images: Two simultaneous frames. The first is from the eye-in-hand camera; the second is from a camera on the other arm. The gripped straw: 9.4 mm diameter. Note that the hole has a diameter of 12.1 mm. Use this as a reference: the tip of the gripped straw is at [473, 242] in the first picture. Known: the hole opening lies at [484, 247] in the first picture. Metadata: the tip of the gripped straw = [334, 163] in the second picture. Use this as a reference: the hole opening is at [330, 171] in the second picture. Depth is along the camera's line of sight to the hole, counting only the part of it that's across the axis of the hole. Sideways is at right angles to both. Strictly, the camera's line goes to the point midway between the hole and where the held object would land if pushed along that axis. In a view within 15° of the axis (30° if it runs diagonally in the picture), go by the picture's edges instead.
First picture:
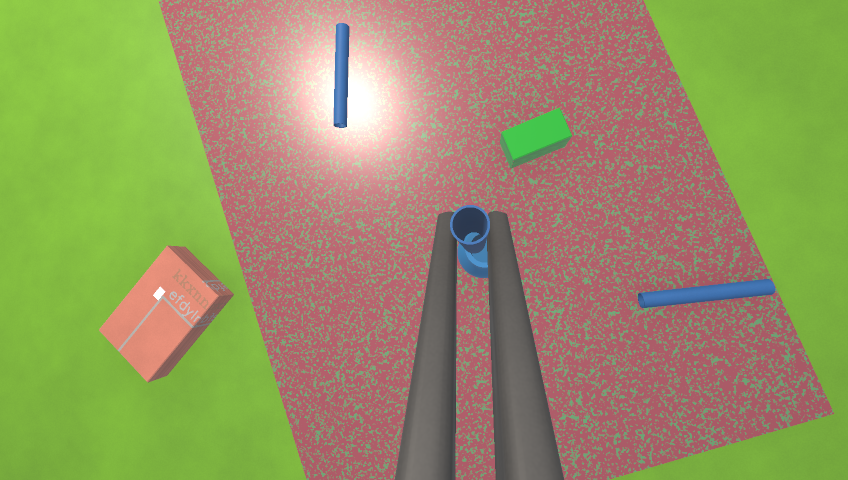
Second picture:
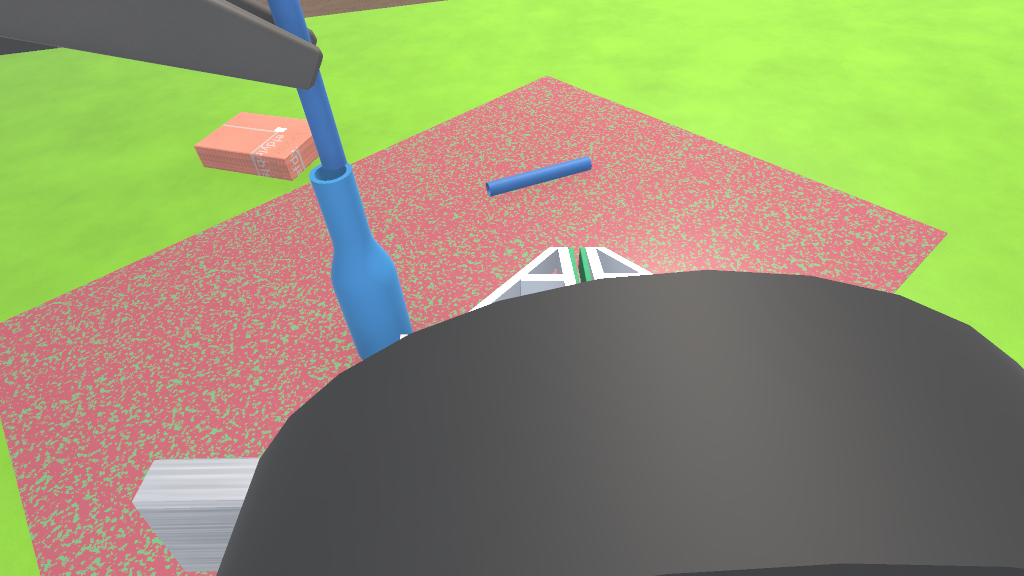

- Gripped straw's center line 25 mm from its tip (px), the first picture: [473, 238]
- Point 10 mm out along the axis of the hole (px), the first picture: [485, 246]
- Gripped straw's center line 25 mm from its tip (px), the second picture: [315, 102]
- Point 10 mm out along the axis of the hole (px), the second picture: [322, 148]
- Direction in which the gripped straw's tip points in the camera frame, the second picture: [0.06, 0.72, 0.69]
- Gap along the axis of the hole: 0.5 mm
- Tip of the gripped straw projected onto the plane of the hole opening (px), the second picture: [334, 164]
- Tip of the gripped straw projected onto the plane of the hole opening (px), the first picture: [474, 242]
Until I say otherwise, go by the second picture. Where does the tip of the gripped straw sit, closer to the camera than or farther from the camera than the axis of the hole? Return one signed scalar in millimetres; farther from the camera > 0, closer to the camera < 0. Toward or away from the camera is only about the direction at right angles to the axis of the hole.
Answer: +4.3
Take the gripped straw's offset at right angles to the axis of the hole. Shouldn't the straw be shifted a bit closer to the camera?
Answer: Yes
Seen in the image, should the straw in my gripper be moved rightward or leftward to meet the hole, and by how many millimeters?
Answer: Leftward, 2.4 mm
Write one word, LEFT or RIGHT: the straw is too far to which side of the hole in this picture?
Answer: RIGHT
